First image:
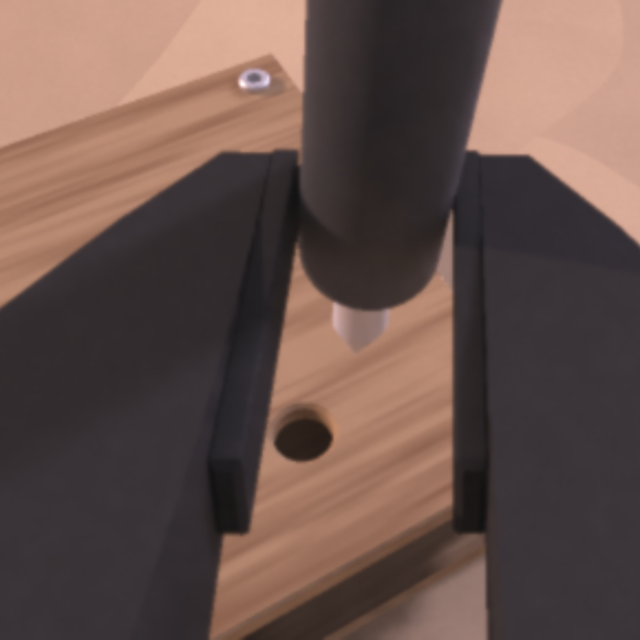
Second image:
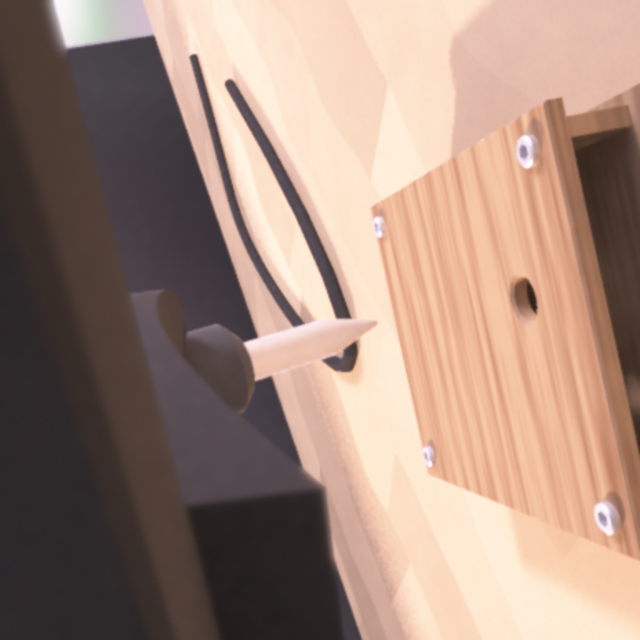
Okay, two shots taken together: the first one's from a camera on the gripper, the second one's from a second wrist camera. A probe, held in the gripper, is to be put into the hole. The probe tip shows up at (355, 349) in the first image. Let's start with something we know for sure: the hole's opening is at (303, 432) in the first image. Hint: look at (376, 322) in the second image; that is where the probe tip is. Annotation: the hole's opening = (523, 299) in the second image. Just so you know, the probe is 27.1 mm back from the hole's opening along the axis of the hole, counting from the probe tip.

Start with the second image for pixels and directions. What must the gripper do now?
Tilt the probe's rear end 4° toward the top of the picture and 13° to the far side, pivoting on its tip. Shift the probe 1.5 mm toward the bottom of the picture and 9.3 mm to the far side. Then slide it straight in.
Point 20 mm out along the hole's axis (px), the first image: (298, 332)
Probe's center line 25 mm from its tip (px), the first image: (371, 234)
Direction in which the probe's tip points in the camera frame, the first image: [-0.15, 0.54, 0.83]
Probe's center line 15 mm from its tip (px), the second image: (282, 351)
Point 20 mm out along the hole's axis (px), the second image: (403, 326)
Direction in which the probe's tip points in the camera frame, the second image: [0.89, -0.26, 0.36]
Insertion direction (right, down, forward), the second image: [0.97, -0.21, 0.15]
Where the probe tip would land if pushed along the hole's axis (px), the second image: (551, 283)
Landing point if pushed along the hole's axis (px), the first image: (355, 487)
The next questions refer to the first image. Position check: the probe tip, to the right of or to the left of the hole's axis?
Right
